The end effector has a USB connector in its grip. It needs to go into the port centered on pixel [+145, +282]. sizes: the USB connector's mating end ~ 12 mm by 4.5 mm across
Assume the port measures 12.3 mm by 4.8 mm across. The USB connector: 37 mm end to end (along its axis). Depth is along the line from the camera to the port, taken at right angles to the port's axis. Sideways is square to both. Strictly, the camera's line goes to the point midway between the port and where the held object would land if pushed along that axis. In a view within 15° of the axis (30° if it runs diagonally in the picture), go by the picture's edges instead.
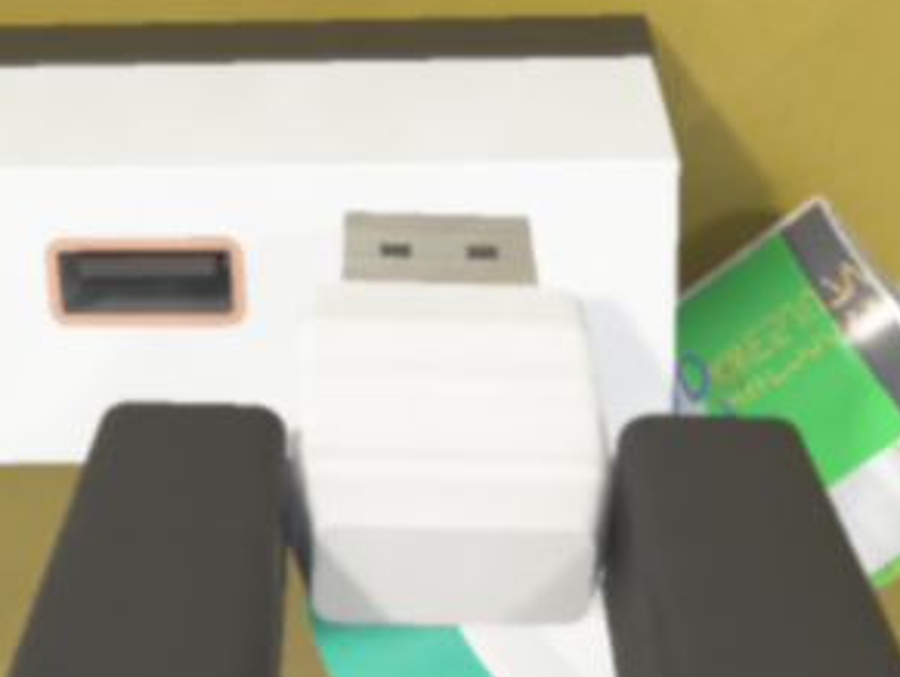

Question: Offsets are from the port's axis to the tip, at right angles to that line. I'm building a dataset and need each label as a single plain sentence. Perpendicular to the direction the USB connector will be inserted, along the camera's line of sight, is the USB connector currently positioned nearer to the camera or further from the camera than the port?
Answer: It is positioned nearer to the camera.
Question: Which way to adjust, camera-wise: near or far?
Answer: Far.
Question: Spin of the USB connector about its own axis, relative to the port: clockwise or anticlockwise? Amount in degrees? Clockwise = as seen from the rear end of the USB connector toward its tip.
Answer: clockwise, 4°
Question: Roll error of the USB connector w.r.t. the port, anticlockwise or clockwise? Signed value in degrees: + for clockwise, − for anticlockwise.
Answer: 4
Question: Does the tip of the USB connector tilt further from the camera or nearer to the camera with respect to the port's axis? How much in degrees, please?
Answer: nearer, 9°
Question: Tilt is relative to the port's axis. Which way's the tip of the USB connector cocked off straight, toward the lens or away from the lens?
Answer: Toward
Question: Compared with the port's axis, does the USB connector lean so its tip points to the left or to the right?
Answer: left
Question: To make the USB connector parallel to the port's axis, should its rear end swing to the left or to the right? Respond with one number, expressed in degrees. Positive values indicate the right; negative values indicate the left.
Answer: -8
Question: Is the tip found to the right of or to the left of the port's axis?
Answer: right
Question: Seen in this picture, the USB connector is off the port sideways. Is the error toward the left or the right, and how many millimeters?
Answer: Toward the right, 16.7 mm
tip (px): [435, 243]
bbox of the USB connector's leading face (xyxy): [341, 208, 530, 276]
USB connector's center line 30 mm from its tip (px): [449, 502]
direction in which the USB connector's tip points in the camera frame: [-0.02, -0.56, 0.83]
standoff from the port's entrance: 8.9 mm
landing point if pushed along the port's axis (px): [441, 209]
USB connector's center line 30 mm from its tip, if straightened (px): [406, 397]
